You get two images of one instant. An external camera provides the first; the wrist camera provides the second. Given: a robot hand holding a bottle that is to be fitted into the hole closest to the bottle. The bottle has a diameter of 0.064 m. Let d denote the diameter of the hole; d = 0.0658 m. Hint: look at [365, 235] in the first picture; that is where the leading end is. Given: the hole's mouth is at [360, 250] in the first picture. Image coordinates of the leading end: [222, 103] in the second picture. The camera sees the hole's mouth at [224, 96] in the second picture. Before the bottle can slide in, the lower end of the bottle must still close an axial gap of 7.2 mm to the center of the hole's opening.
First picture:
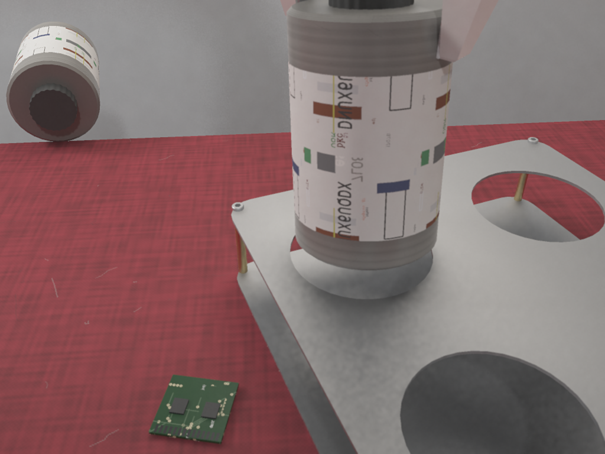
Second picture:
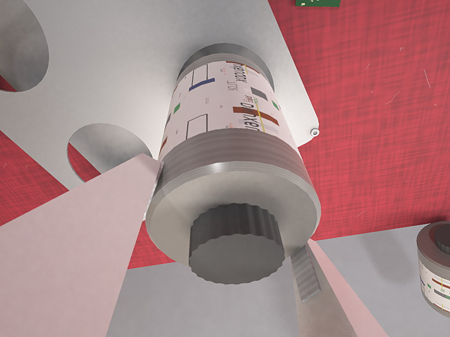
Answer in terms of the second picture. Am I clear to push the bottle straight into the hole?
Not yet. Swing the bottle's rear end 3° left and 8° closer to the camera, pivoting on its leading end. Shift the bottle 0.14 cm right and 0.18 cm closer to the camera. Then guide it straight in.
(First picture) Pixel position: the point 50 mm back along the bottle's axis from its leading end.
[367, 130]
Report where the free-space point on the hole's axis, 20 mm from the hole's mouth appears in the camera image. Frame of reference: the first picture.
[363, 214]
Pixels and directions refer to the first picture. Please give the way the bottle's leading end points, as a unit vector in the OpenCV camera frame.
[0.03, 0.88, 0.47]
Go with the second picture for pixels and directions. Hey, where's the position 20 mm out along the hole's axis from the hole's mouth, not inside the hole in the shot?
[224, 107]
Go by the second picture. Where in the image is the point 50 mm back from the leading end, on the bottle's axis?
[226, 149]
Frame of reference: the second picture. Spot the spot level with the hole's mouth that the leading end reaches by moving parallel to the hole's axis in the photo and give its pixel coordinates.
[222, 99]
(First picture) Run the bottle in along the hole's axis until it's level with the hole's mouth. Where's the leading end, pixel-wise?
[364, 247]
